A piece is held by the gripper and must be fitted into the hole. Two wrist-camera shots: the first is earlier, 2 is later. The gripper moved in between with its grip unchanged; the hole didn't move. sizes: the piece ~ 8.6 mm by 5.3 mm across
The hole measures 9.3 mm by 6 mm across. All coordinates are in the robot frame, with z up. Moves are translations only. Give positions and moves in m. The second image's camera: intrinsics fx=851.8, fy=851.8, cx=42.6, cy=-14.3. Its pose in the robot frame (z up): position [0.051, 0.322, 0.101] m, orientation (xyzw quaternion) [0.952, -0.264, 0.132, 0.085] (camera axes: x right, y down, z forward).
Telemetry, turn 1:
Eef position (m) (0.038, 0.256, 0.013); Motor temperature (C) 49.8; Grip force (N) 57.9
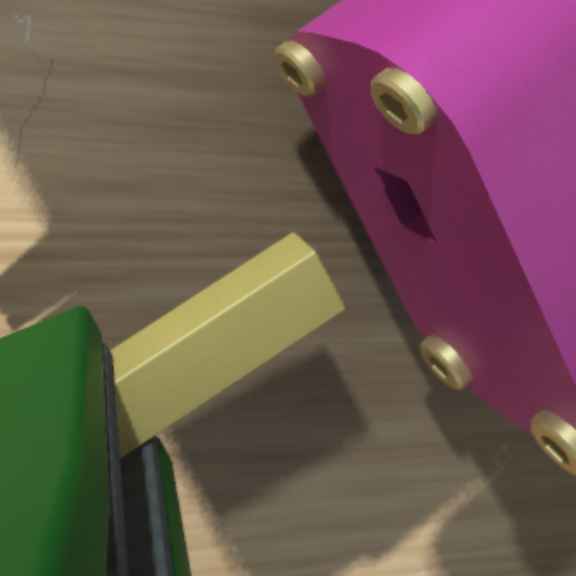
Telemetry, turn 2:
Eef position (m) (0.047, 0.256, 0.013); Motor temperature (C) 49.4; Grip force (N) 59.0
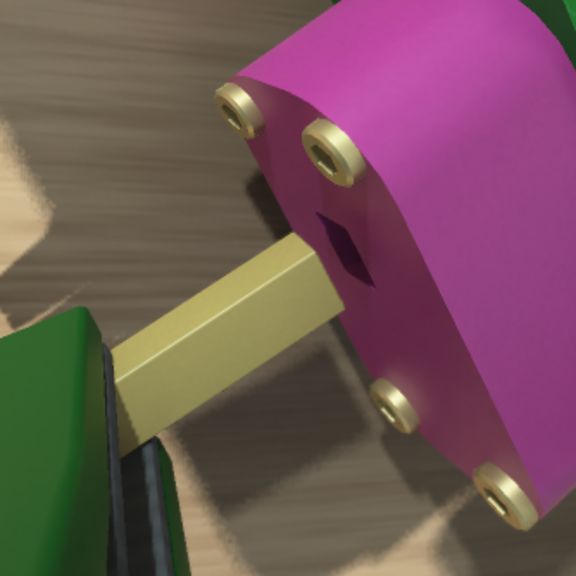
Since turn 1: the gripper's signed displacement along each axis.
(0.009, 0.000, 0.000)

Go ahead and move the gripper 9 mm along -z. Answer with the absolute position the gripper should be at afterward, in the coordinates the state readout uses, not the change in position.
(0.047, 0.256, 0.004)
